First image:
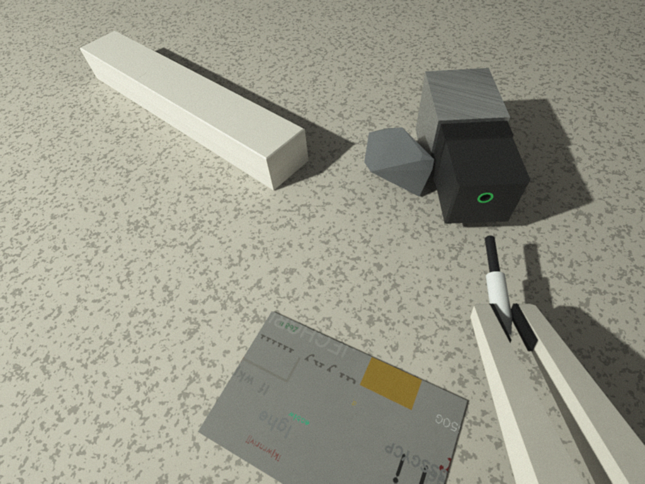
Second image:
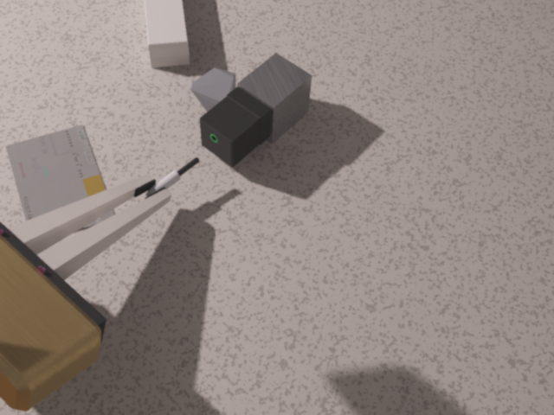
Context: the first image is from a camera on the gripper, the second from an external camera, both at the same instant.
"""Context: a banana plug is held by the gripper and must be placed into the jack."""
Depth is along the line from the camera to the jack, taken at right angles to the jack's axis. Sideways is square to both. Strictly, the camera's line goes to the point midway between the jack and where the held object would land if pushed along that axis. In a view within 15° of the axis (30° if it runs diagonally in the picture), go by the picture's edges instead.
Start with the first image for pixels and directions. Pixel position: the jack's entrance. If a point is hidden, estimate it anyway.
(485, 197)

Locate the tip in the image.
(489, 237)

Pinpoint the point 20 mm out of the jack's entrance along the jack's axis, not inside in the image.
(497, 235)

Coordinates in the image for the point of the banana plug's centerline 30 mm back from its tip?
(499, 303)

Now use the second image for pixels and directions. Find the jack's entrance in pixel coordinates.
(213, 138)

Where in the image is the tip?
(198, 159)

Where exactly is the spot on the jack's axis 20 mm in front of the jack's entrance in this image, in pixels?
(192, 156)

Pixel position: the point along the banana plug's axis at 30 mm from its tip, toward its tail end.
(162, 185)

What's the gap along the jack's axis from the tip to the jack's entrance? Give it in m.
0.015 m

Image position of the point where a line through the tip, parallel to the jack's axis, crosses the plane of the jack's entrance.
(214, 145)

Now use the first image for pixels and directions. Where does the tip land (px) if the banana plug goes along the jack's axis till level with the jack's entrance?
(480, 208)

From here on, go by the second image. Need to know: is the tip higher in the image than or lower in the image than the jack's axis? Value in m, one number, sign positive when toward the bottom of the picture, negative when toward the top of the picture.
0.004

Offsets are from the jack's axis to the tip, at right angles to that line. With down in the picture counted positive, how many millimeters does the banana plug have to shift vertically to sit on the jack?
-4 mm

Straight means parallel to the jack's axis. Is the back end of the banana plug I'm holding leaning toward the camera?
No.

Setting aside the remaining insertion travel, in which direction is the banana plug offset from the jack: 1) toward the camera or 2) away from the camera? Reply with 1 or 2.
2

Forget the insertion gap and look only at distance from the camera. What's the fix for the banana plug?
Move it toward the camera.

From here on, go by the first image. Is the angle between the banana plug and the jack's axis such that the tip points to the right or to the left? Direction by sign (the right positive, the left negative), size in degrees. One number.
6

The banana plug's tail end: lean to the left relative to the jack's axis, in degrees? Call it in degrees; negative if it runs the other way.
6
